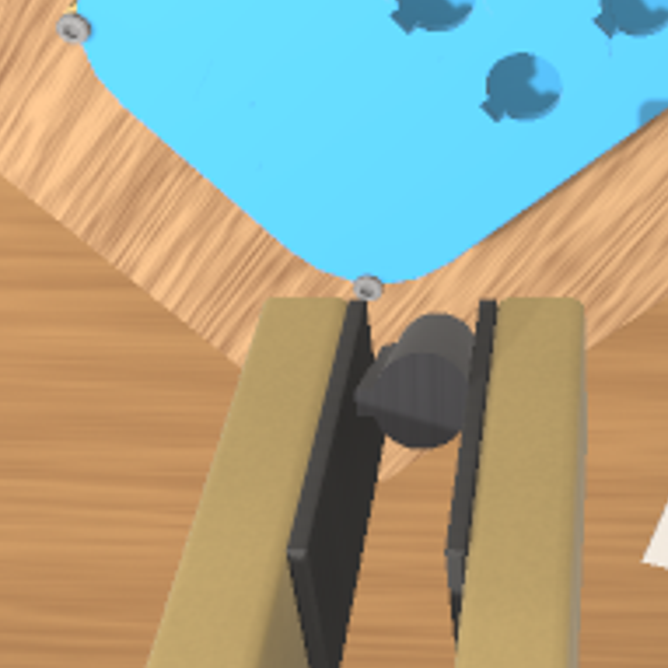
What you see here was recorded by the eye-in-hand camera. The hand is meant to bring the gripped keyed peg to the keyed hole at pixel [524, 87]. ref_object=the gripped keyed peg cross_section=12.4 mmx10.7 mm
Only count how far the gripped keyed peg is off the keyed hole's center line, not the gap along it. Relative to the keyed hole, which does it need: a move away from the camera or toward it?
toward

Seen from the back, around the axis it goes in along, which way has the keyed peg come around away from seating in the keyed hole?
Clockwise

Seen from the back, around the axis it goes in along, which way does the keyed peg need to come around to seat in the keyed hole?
Counterclockwise

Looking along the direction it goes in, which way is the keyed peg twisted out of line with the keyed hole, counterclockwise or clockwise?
It's twisted 40° clockwise out of line.

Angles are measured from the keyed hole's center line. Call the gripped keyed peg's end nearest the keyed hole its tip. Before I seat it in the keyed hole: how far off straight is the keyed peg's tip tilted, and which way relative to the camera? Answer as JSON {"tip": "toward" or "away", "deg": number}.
{"tip": "away", "deg": 31}

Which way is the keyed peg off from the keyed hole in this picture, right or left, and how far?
Left, 5.6 mm
